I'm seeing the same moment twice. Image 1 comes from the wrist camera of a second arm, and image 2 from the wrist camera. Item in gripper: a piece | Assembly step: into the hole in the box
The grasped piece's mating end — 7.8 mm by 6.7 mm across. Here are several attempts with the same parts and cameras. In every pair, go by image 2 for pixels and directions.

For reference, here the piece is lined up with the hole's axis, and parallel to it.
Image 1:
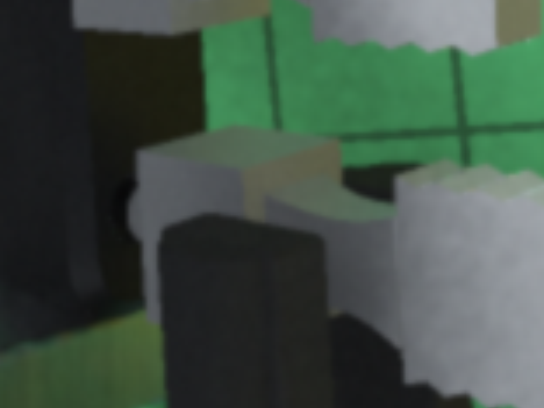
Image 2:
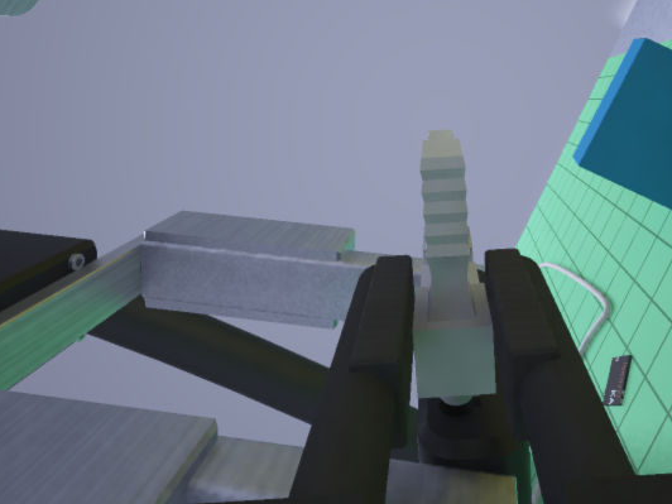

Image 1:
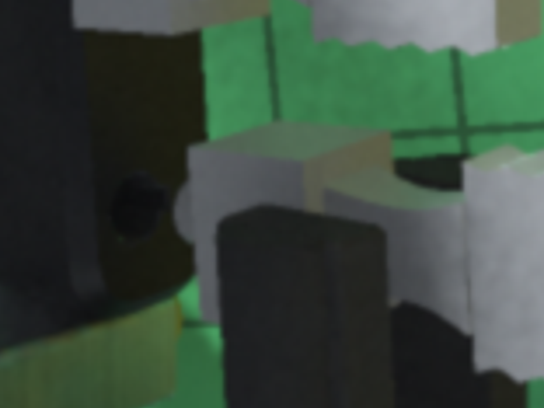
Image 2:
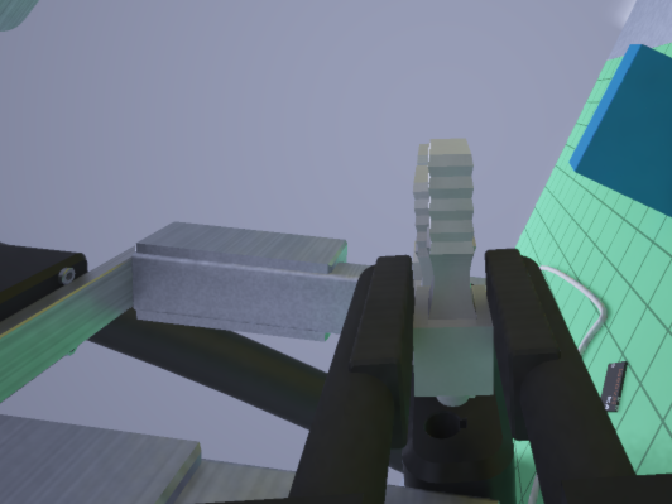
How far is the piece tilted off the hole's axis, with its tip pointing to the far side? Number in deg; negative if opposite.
-1

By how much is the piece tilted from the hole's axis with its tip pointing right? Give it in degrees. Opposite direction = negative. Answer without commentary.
-3
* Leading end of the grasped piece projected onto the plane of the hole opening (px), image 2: [454, 422]
